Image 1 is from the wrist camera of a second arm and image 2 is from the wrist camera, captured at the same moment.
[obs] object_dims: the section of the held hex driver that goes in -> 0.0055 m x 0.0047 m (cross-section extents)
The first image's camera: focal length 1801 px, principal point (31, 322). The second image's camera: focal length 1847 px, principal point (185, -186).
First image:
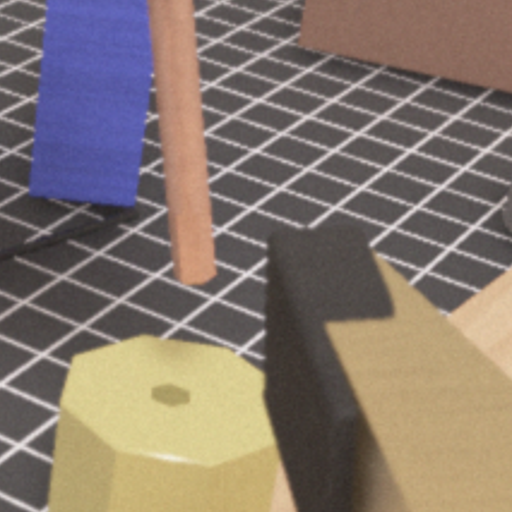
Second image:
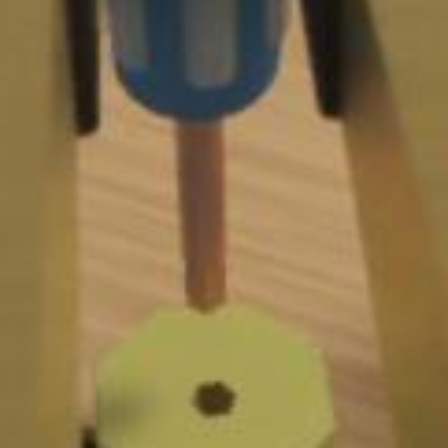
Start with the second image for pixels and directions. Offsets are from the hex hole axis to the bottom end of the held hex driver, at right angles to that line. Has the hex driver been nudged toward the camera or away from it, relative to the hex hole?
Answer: Away from it

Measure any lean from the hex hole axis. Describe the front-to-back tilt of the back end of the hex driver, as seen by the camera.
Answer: Leaning toward the camera

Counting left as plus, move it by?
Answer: -1.1 mm

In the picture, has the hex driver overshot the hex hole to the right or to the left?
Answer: It has overshot to the left.

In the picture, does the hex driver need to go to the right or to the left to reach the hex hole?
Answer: It needs to go to the right.

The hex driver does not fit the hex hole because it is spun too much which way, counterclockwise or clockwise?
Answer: counterclockwise

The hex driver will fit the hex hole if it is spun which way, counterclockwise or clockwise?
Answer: clockwise

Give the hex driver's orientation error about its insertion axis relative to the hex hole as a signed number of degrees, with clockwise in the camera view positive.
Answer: -21.0°
